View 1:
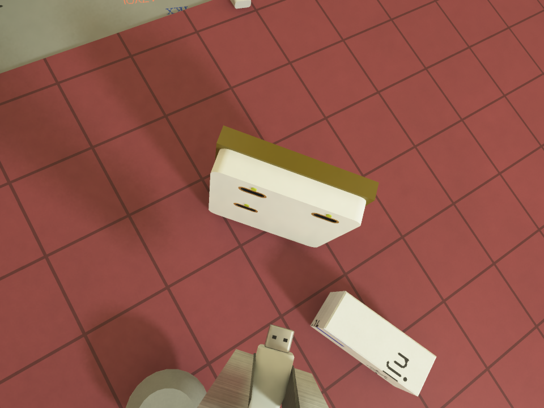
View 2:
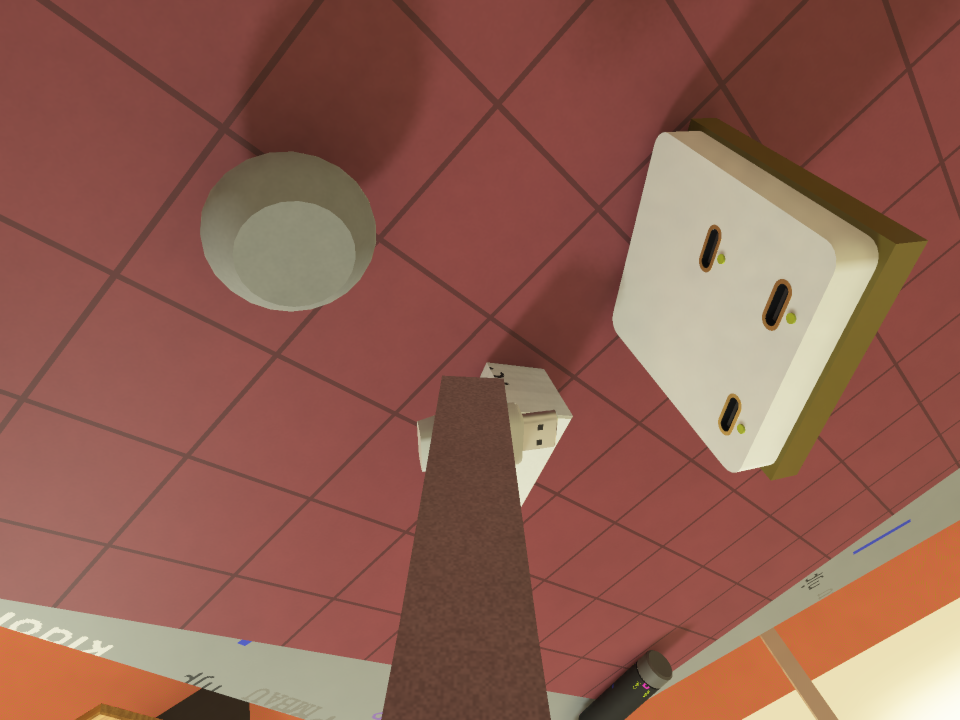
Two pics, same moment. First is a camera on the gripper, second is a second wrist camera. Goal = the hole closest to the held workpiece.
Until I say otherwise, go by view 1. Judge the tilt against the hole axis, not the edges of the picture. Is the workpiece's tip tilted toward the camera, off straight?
Yes.

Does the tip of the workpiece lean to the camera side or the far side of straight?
It leans to the camera side, by 6°.

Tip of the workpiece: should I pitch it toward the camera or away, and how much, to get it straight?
Away, 6°

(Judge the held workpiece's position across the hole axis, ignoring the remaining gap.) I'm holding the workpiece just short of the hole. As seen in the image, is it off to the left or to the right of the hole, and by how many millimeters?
To the left, 4.0 mm
